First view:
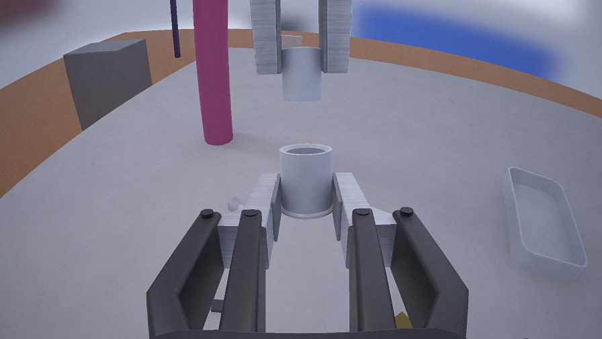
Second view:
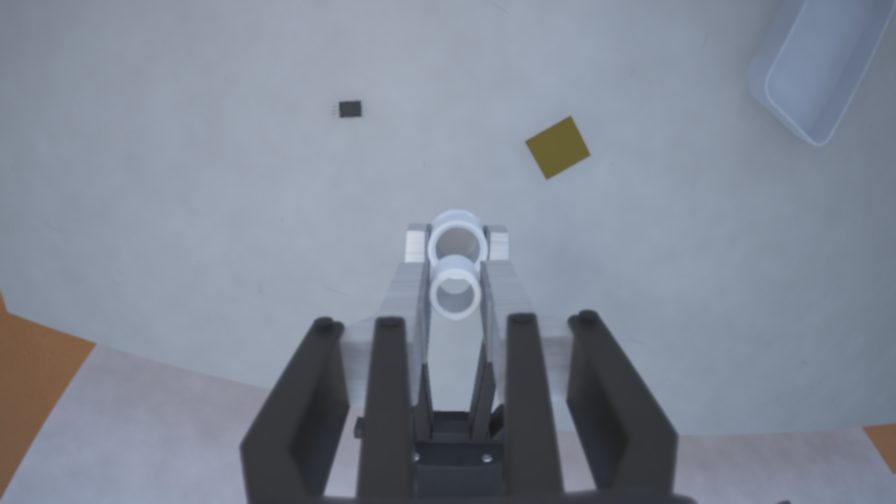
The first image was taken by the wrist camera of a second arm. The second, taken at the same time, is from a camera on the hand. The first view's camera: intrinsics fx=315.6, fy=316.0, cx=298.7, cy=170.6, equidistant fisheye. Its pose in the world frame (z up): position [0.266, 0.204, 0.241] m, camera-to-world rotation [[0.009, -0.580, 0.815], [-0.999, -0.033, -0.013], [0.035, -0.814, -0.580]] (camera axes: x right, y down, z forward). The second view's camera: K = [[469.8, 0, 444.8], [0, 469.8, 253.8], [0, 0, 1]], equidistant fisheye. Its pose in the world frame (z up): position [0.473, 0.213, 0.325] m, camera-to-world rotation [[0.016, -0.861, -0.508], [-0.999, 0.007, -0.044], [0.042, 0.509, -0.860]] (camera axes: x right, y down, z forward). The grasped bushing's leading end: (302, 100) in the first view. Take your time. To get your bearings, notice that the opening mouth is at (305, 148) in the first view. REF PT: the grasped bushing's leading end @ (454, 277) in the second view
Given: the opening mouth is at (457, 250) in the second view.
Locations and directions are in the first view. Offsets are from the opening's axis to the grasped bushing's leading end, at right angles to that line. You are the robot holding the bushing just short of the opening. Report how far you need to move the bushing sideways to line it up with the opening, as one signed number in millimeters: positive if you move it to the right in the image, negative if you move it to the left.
+1.2 mm
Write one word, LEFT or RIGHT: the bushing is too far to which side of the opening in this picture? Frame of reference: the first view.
LEFT
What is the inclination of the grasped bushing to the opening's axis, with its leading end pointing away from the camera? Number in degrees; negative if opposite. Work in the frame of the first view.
0
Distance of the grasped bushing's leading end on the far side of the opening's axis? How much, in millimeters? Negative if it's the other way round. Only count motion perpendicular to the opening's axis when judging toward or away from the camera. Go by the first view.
-5.4
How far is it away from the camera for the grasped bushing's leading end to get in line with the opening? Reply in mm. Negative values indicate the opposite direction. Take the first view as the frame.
5.4
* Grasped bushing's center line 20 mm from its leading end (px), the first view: (301, 51)
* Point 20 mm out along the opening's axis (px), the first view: (305, 102)
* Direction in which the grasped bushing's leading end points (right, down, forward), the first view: [0.02, 0.96, 0.28]
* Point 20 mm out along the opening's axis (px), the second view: (458, 261)
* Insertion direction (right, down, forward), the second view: [0.01, -0.20, 0.98]
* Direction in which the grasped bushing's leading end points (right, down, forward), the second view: [0.01, -0.20, 0.98]
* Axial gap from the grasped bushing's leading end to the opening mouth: 21.5 mm
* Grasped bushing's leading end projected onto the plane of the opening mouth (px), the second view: (454, 263)
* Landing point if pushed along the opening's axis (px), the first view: (303, 151)
